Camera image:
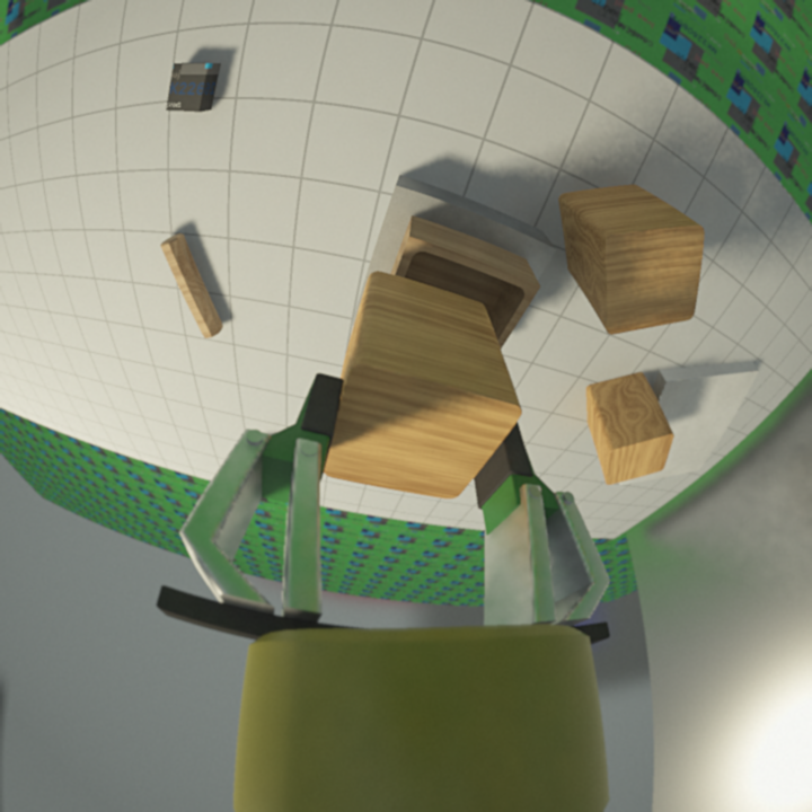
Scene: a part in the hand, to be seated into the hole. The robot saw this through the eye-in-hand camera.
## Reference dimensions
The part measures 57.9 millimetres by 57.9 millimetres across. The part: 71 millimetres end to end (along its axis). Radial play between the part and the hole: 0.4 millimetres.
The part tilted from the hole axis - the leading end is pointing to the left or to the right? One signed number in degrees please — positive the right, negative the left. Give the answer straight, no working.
-3.3
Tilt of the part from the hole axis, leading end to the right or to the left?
left
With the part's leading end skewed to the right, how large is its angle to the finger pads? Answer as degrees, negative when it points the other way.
0.0
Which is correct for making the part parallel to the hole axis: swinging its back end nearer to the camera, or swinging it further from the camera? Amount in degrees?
further, 4.2°
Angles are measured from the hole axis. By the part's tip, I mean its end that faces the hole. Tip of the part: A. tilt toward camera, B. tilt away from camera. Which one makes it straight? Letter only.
A
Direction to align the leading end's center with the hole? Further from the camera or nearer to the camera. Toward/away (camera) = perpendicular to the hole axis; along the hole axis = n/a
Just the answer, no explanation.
nearer
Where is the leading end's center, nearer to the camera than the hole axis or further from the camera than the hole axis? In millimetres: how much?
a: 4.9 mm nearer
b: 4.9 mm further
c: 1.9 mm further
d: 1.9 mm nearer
b
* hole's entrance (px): (451, 316)
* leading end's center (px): (411, 336)
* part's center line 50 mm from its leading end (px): (413, 405)
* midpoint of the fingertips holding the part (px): (413, 422)
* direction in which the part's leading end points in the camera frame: [0.00, -0.68, 0.73]
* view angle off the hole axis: 33.5°
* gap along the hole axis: 10.1 mm
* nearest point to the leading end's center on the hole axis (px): (452, 328)
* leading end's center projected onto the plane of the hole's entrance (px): (412, 324)
